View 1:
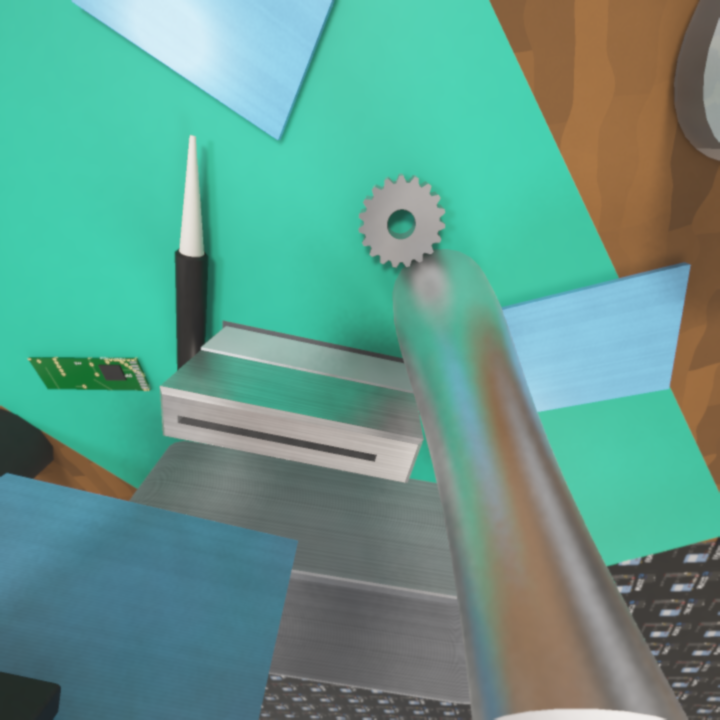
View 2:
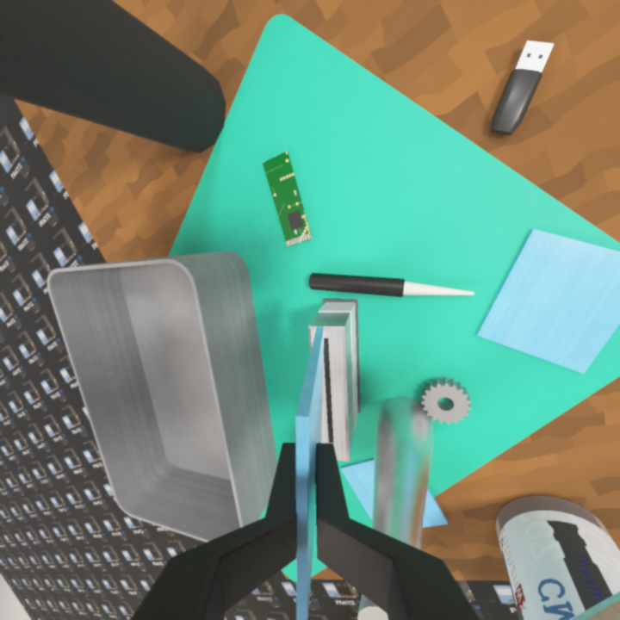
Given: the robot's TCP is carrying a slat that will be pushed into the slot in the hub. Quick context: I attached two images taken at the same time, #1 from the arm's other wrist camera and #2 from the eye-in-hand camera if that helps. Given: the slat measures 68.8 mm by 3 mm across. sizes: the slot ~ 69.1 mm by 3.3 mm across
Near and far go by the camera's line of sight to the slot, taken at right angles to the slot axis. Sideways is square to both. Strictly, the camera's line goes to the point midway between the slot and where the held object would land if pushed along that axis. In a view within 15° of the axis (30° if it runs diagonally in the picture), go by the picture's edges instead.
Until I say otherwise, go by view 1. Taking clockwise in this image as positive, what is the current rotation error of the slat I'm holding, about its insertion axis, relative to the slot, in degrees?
+4°

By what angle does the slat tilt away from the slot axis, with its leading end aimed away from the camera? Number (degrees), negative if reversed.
8

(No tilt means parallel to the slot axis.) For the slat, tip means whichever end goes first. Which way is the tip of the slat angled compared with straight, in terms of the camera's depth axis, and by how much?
Away from the camera, 8°
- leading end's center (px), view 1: [157, 512]
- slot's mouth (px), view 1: [277, 439]
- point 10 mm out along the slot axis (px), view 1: [269, 459]
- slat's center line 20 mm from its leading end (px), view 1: [95, 592]
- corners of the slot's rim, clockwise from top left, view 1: [177, 415], [377, 454], [374, 461], [177, 423]
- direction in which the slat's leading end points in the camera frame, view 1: [0.01, -0.32, 0.95]
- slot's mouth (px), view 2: [328, 393]
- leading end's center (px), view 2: [319, 398]
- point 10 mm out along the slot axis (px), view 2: [325, 402]
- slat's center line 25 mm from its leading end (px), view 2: [314, 435]
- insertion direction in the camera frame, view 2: [0.24, -0.26, 0.94]
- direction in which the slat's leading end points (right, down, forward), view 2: [0.10, -0.28, 0.96]
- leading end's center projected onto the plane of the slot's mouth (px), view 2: [332, 362]
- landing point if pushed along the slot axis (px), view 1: [221, 420]
